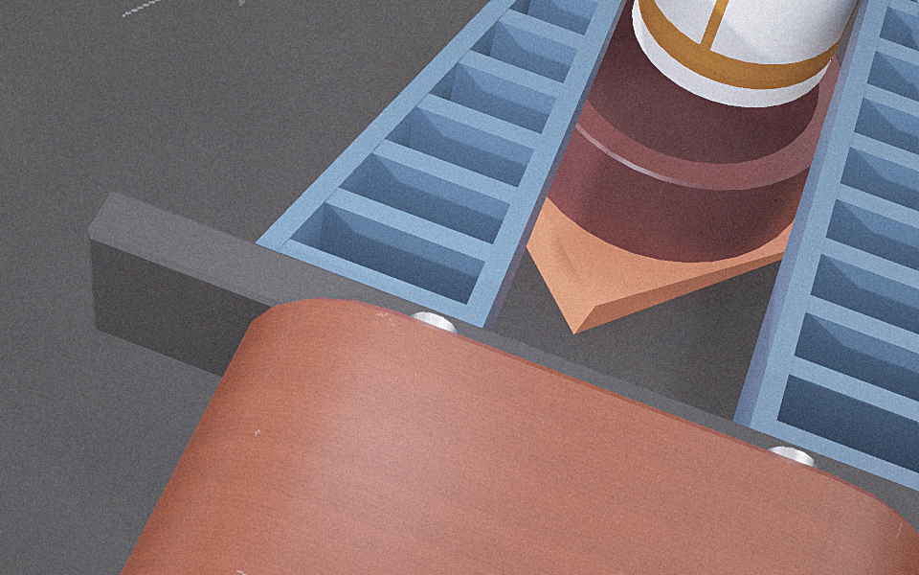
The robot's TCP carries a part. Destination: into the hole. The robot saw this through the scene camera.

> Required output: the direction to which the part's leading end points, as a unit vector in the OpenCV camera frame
[-0.15, 0.57, 0.81]

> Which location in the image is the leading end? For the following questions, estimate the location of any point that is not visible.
[727, 40]

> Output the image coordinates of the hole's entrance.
[694, 64]

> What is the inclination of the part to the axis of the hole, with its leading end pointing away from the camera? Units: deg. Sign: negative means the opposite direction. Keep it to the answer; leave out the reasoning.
0

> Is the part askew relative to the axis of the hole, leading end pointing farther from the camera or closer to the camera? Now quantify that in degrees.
0°

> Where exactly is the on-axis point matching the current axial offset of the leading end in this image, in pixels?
[699, 51]

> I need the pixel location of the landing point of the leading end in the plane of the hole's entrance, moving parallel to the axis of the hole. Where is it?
[722, 53]

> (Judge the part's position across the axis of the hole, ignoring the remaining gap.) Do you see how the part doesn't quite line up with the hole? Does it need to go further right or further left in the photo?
It needs to go further left.

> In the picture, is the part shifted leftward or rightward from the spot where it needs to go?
It's shifted rightward.

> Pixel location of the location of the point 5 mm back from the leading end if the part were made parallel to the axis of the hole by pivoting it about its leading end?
[738, 14]

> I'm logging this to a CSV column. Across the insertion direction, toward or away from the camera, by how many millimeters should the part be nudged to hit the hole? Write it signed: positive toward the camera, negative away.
3.7

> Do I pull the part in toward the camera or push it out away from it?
Pull it in toward the camera, 3.7 mm.

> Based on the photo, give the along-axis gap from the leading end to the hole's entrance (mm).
2.4 mm

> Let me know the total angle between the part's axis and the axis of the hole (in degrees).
0°
